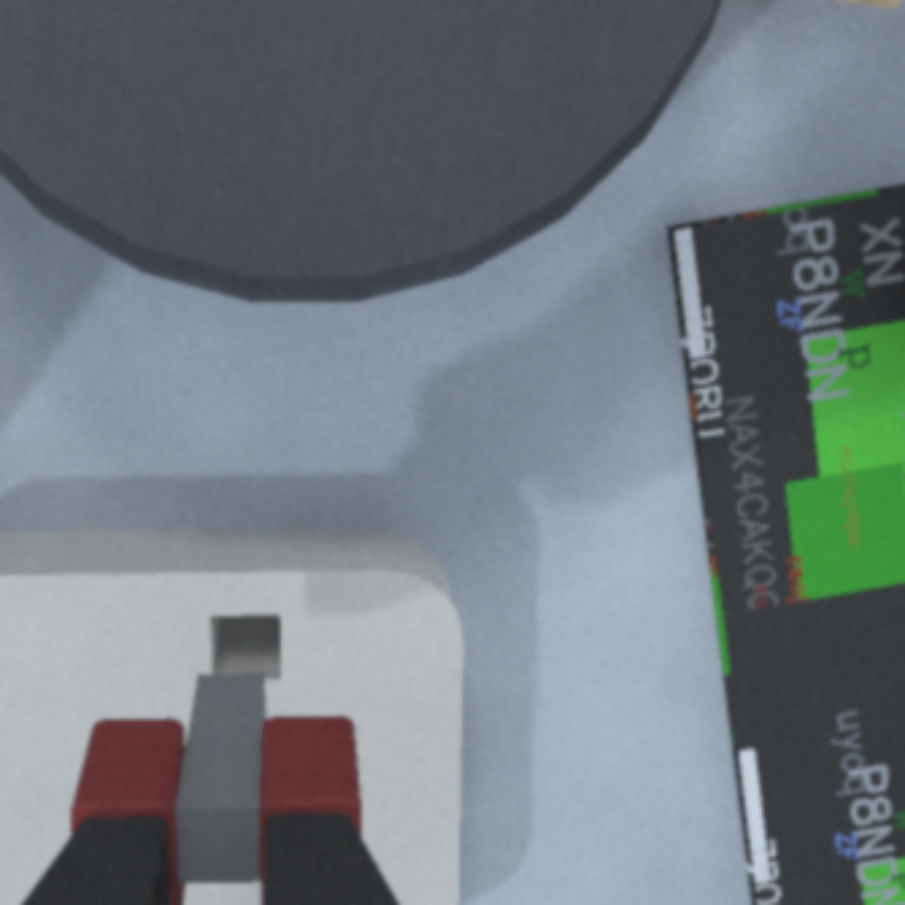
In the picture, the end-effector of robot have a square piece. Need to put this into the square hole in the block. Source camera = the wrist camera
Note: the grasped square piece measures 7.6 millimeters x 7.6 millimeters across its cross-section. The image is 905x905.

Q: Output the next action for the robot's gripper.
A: Move the square piece 1.1 mm to the right. Then slide it straight in.
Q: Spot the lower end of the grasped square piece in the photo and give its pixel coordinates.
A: (231, 704)
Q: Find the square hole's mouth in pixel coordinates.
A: (246, 648)
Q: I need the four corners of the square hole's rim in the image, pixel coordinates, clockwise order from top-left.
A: (211, 616), (280, 615), (281, 679), (212, 680)
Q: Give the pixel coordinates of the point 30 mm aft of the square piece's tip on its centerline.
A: (218, 843)
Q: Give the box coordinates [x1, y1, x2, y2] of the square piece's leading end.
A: [197, 673, 266, 736]
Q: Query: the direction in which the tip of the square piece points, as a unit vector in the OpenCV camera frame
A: [-0.03, -0.21, 0.98]
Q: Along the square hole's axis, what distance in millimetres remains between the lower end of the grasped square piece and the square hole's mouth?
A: 18.0 mm
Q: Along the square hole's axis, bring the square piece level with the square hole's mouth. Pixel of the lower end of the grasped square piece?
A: (237, 644)
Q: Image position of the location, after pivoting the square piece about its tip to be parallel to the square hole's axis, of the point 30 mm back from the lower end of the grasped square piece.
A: (218, 843)
